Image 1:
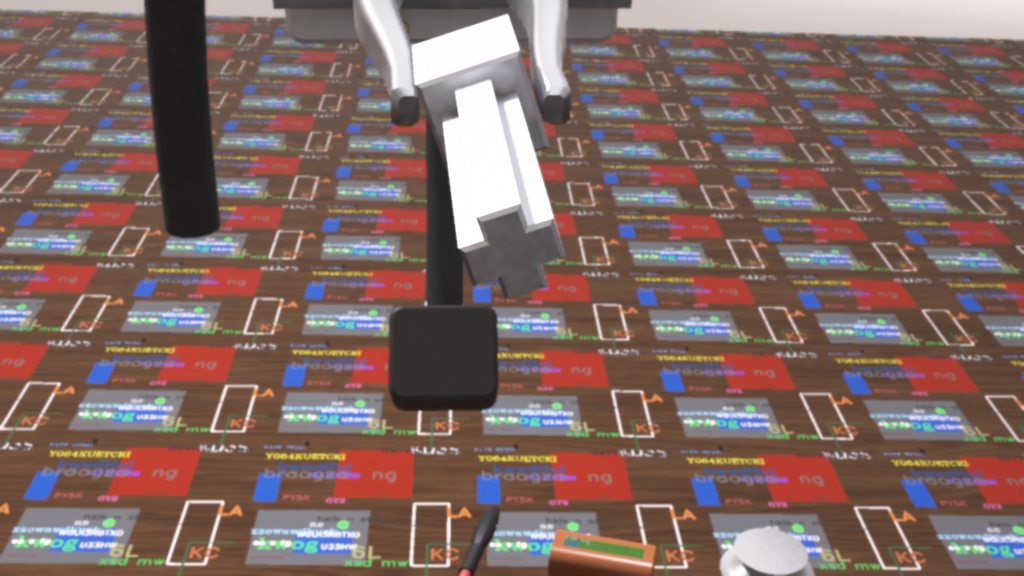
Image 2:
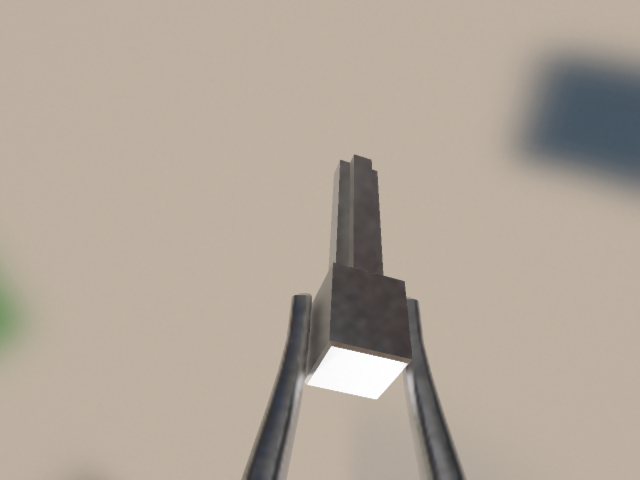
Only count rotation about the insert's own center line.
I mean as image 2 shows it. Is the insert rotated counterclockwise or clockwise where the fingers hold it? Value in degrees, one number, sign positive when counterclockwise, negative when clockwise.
-18

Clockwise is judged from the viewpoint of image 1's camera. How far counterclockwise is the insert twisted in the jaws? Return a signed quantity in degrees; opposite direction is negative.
18
